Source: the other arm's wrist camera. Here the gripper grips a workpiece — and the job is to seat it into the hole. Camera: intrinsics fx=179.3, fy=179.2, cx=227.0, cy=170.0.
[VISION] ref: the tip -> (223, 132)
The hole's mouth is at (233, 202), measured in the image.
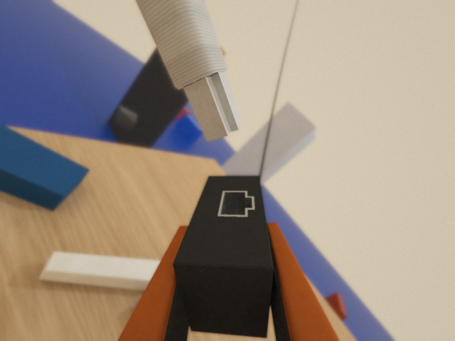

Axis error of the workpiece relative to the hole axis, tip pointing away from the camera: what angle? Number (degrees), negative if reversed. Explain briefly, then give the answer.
If it were straight, the workpiece would be seen about 76° from end-on
It's seen about 78° from end-on
Its tail end leans 78 - 76 = 2° farther from the camera, so its tip points closer to the camera
Answer: -2
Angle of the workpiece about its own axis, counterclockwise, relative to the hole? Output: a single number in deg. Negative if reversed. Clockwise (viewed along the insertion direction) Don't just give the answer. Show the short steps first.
Across its tip, its midline runs from (211, 135) to (237, 128)
Matched to the hole, that would run from (210, 137) to (237, 127)
So it's rolled about 13° clockwise
Answer: -13
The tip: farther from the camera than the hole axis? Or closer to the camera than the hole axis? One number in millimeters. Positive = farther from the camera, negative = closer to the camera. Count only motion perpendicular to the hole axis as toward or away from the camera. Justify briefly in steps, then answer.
Tip at (223, 132), hole at (233, 202)
Gap along the axis ≈ 21.8 mm
Pushed straight in, it lands at (227, 193)
Its miss has a component of 9.2 px farther from the camera
Scale that way ≈ 1.7 px/mm
Offset = 9.2 / 1.7 = 5.4 mm
Answer: 5.4
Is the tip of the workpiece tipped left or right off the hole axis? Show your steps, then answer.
Tip at (223, 132)
30 mm back along its center line: (176, 12)
If it were straight, that would be at (216, 0)
The difference has a component of 40.4 px left
At about 4.36 px/mm, that's 40.4 / 4.36 = 9.3 mm
Its tail end leans asin(9.3 / 30) = 18° that way, so its tip points right
Answer: right
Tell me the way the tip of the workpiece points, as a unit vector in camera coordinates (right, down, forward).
[0.36, 0.85, 0.40]
